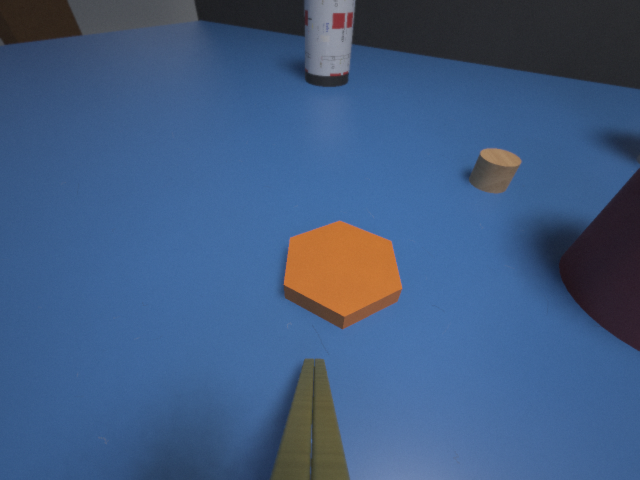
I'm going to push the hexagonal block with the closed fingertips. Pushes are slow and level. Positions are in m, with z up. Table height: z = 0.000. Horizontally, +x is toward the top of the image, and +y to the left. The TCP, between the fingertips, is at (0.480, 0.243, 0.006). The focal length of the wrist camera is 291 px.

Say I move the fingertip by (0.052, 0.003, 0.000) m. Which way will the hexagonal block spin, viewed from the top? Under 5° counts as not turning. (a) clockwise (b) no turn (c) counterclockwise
a

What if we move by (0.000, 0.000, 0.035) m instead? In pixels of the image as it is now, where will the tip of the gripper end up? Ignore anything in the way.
(315, 322)

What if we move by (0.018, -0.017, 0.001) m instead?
(349, 327)
